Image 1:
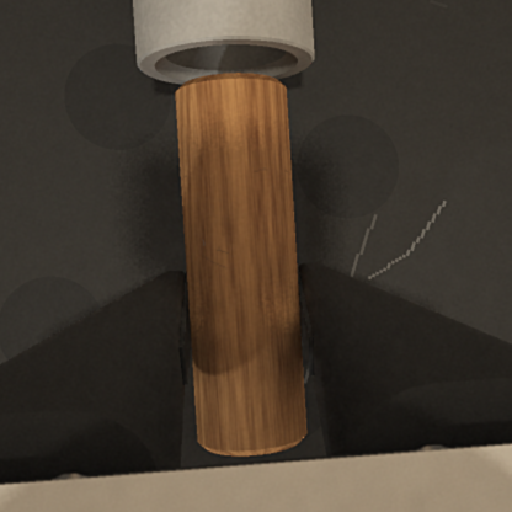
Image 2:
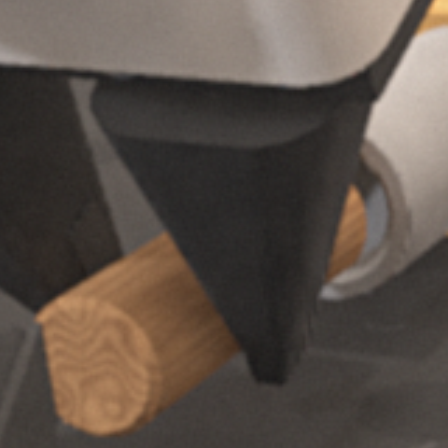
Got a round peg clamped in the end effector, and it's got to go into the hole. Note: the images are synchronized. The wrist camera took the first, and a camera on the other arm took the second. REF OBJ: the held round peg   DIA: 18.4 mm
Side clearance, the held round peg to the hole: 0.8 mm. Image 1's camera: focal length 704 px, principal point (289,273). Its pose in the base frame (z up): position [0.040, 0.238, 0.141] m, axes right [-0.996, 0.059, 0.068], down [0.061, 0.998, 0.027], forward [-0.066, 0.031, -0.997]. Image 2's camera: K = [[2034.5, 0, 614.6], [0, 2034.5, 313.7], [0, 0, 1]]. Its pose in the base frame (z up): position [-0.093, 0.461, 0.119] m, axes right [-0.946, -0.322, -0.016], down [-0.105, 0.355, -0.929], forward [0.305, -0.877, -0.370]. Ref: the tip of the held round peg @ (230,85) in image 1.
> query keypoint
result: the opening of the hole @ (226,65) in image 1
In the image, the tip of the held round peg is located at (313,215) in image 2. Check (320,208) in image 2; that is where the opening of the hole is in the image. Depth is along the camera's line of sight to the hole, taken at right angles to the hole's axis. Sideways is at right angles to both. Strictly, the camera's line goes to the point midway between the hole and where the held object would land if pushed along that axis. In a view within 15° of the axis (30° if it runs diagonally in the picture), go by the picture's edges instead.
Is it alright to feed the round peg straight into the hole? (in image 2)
Yes. It's lined up and straight, so slide it straight in.
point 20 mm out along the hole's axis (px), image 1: (234,186)
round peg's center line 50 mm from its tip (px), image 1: (249,385)
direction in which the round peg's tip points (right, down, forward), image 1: [-0.06, -1.00, -0.03]
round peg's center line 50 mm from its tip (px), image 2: (130,342)
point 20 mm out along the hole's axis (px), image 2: (255,252)
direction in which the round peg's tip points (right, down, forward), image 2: [0.32, -0.36, 0.88]
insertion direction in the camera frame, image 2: [0.32, -0.36, 0.88]
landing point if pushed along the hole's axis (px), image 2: (323,208)
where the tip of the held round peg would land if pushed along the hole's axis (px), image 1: (229,65)
